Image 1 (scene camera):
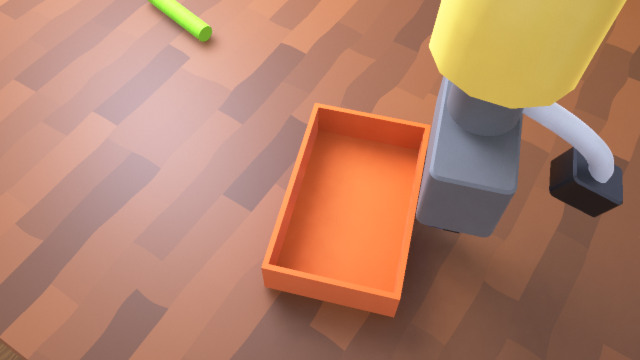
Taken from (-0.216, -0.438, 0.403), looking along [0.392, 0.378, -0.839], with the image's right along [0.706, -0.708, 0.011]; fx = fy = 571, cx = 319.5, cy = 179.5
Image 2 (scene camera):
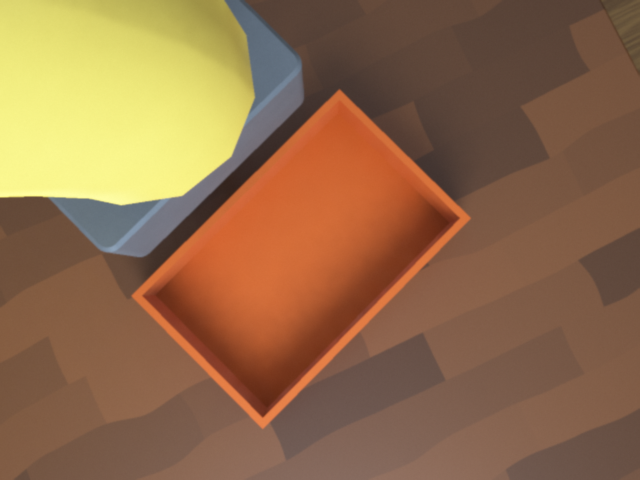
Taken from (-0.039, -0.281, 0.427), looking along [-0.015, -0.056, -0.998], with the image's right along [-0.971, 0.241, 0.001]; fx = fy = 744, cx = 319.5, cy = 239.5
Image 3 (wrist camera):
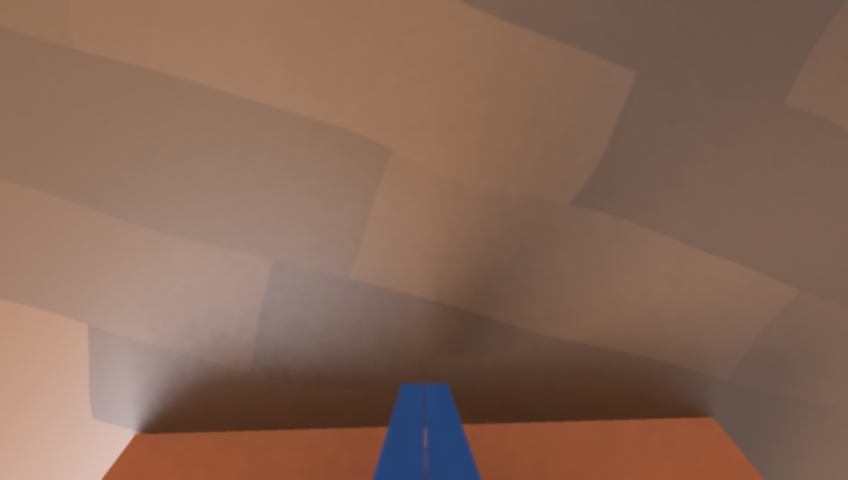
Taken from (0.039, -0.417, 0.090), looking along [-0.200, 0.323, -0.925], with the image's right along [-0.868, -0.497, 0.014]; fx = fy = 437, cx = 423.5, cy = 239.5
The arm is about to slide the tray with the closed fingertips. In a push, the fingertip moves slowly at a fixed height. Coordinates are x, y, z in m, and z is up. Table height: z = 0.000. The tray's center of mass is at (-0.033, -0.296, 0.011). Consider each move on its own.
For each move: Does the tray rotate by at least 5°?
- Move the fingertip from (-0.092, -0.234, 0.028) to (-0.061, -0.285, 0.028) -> Yes
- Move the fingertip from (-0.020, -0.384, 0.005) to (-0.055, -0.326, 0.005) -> Yes
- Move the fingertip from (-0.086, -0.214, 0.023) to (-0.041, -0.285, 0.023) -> No
